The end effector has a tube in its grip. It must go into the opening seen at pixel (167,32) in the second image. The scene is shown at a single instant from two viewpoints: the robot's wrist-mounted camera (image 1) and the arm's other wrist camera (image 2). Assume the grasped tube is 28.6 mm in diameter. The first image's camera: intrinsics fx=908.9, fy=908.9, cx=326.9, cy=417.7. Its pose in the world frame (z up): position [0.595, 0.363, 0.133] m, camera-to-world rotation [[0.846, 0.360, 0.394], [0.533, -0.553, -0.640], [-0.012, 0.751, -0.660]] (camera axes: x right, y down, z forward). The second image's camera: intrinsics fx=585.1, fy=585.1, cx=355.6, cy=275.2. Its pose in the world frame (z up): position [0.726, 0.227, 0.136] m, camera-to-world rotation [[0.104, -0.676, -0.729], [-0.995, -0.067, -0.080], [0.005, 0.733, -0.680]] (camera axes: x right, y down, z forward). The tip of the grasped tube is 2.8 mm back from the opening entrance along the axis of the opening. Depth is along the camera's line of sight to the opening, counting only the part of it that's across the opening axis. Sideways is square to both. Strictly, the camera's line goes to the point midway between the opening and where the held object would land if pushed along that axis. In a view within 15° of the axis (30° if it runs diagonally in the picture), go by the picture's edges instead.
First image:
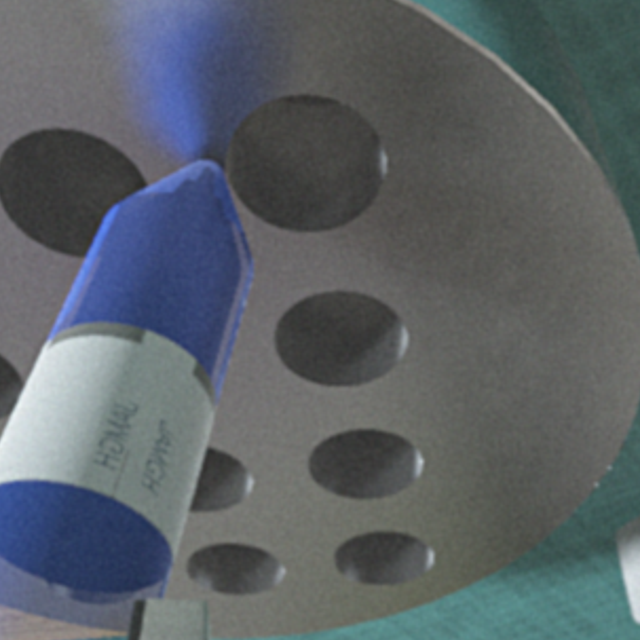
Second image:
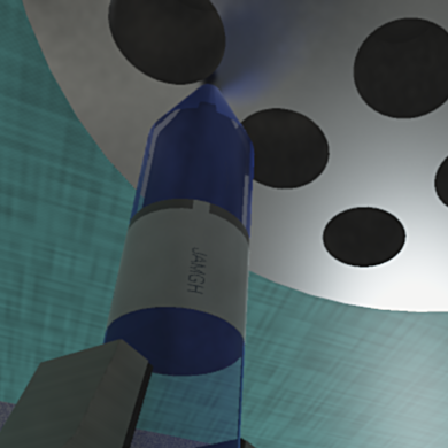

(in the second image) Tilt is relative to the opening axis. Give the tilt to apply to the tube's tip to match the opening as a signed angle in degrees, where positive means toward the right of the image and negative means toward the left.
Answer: +6°
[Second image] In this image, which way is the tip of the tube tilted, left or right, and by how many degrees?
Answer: Left, 6 degrees
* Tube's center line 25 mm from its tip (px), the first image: [177, 254]
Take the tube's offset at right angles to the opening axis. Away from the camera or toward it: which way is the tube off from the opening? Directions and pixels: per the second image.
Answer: away
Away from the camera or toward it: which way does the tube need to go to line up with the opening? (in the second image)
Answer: toward
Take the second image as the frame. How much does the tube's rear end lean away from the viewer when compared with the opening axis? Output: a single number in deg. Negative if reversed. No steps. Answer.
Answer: 3
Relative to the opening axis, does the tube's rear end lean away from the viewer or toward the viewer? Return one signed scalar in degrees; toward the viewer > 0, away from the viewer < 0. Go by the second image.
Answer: -3
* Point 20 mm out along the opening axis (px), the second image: [151, 67]
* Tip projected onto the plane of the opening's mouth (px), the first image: [208, 167]
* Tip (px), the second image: [209, 94]
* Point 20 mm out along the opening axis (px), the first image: [303, 228]
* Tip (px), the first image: [207, 175]
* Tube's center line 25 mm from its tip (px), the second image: [201, 149]
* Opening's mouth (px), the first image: [305, 167]
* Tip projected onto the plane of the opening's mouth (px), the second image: [210, 89]
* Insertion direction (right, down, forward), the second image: [0.00, -0.73, 0.68]
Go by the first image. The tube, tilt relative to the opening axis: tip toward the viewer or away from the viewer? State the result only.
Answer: Toward
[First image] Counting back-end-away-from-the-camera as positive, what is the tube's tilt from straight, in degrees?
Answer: 2 degrees
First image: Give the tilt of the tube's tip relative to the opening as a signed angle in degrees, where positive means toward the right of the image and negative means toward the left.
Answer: +7°
